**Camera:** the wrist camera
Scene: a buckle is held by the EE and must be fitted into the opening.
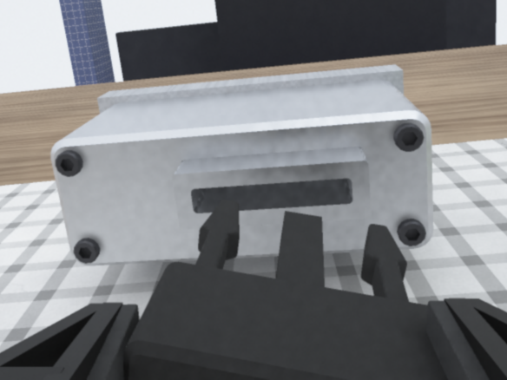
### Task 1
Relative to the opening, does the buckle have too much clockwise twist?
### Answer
Yes.

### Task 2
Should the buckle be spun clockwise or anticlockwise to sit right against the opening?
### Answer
anticlockwise

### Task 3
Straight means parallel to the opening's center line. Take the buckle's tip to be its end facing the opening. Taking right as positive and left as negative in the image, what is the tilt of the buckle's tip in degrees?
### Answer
2°

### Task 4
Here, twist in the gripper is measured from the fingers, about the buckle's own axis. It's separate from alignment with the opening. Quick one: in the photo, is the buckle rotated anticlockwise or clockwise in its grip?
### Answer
It's rotated clockwise in its grip.

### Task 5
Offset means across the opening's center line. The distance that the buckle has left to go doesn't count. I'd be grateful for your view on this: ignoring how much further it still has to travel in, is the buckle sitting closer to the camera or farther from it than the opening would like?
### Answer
closer

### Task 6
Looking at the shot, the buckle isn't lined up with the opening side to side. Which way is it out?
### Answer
Right

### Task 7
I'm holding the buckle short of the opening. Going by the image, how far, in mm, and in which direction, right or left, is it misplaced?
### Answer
6.2 mm, right

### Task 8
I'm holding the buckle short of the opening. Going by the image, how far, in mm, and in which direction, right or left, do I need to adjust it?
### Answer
6.2 mm, left
